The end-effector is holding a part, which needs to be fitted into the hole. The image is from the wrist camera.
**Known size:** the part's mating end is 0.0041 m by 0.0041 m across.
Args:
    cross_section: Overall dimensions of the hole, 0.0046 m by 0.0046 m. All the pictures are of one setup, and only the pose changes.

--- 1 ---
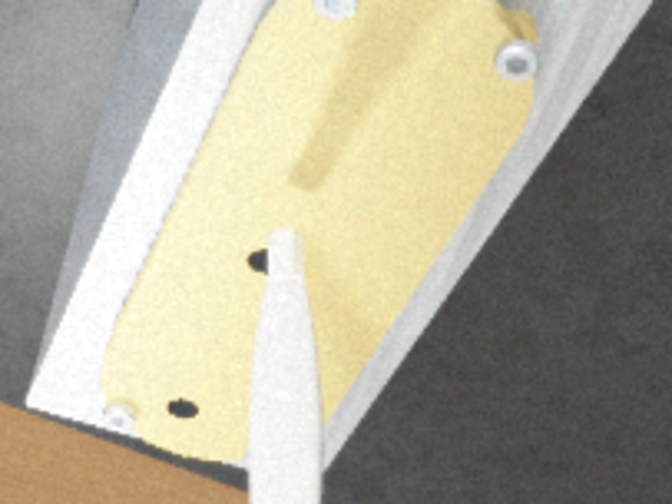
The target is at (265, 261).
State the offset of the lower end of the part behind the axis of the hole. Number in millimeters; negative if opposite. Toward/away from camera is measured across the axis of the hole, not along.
-10
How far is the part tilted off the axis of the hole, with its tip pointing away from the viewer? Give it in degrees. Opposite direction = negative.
+10
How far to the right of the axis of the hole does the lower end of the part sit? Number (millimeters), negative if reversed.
+2

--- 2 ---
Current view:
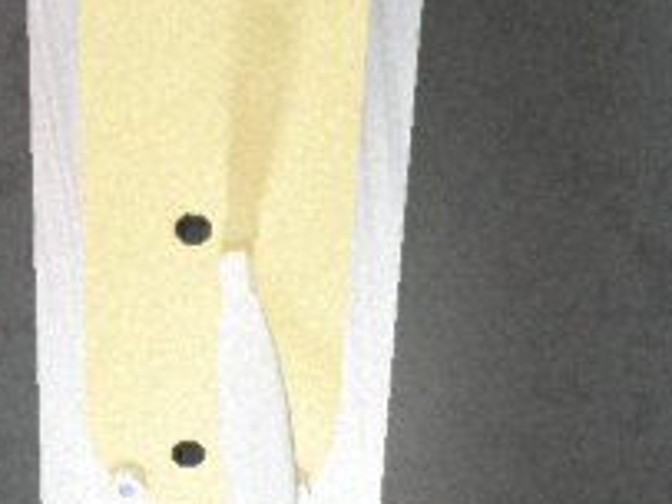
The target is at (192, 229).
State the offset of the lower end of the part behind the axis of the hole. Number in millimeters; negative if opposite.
+4
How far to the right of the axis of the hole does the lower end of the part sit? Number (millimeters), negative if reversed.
+6

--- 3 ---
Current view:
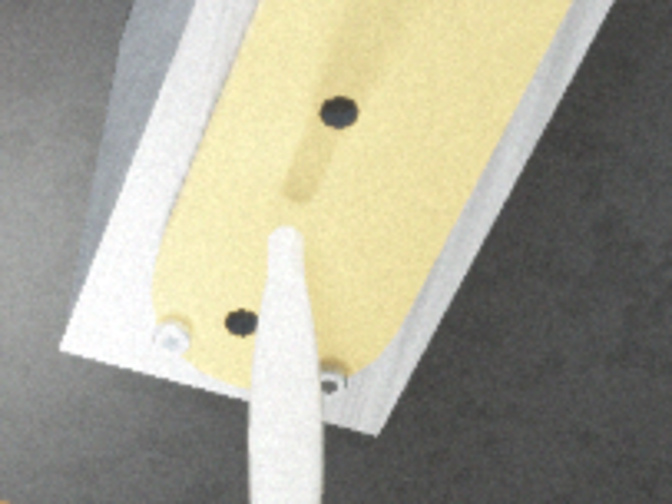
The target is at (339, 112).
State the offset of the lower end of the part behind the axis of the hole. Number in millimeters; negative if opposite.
+15
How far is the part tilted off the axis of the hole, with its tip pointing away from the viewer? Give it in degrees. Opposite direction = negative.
0
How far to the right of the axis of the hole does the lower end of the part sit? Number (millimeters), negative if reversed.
-7

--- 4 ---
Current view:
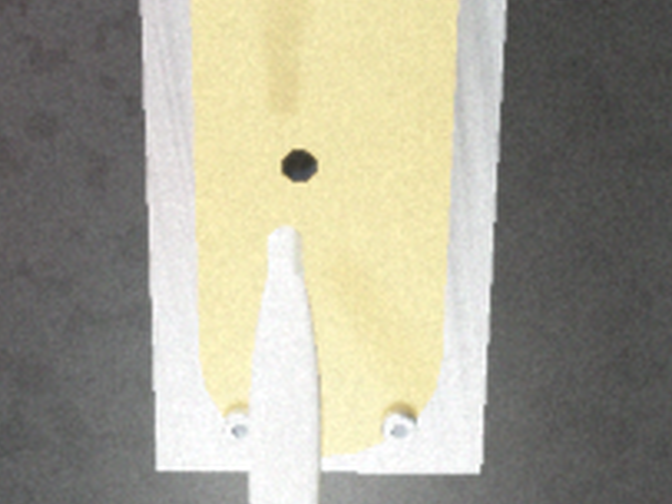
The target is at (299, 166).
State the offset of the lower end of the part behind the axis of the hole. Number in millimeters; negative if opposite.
+4
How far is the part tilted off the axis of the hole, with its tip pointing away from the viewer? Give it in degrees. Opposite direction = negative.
-7
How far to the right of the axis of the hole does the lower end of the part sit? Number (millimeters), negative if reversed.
-2

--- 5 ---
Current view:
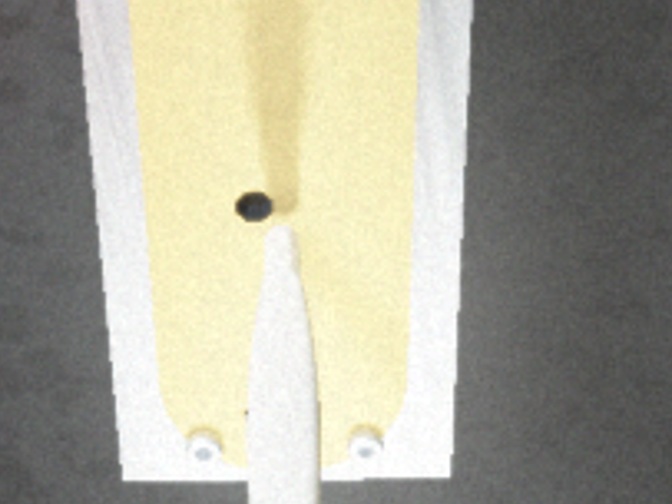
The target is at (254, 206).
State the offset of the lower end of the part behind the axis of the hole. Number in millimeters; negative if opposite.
+2
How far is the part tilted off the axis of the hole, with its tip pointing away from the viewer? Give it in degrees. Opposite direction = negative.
0
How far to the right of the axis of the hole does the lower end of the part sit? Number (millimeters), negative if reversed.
+3

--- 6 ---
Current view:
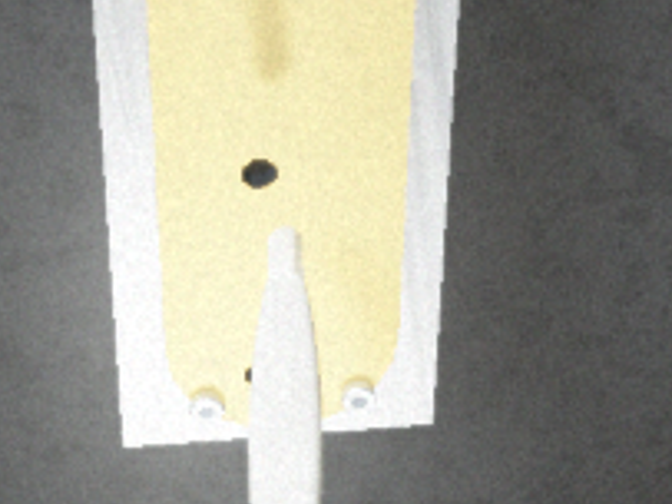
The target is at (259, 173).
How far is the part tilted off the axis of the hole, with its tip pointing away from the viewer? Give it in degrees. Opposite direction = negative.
+1
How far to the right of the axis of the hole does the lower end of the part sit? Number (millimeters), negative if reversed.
+2
